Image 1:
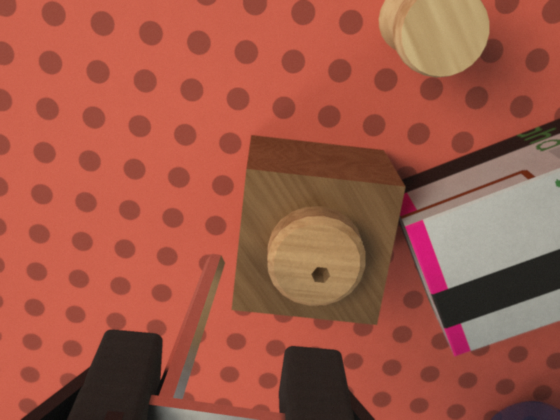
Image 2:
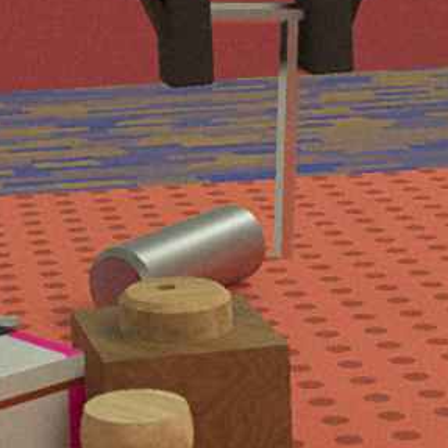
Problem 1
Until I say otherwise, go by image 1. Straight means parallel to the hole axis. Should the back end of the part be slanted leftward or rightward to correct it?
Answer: It should be slanted rightward.
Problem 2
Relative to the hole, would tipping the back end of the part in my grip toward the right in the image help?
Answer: Yes
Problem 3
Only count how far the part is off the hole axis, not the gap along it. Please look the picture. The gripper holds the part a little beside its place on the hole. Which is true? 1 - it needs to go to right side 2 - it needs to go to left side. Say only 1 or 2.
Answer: 1
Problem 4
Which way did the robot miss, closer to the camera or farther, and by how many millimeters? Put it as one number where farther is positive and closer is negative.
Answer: -5.7 mm
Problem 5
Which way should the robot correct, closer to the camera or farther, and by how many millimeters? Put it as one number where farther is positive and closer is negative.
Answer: +5.7 mm
